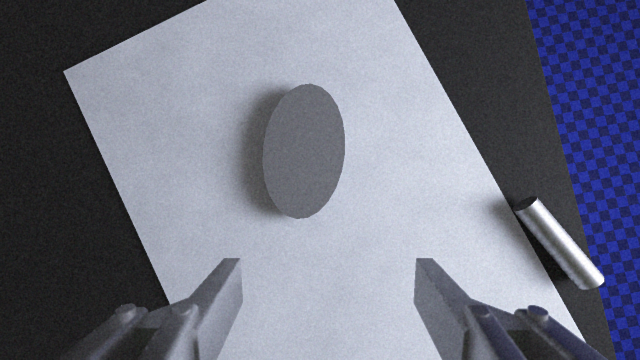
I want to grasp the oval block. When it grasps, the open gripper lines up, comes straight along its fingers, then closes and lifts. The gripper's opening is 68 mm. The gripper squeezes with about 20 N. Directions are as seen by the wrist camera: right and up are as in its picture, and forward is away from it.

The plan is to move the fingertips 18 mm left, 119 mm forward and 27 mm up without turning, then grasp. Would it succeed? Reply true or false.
true
